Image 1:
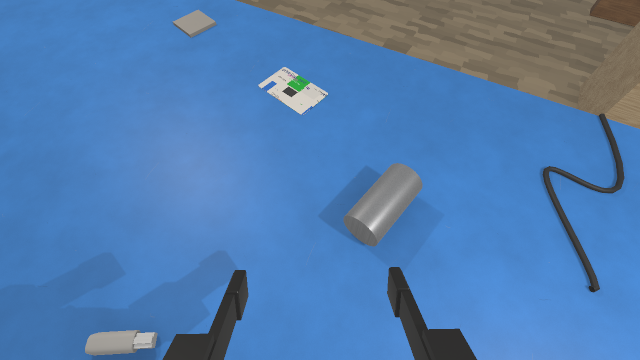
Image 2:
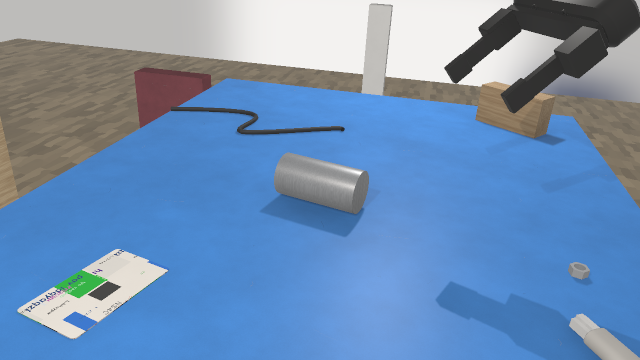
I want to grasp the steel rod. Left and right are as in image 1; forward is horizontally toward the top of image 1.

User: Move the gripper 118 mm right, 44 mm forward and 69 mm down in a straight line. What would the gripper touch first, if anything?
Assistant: Nothing
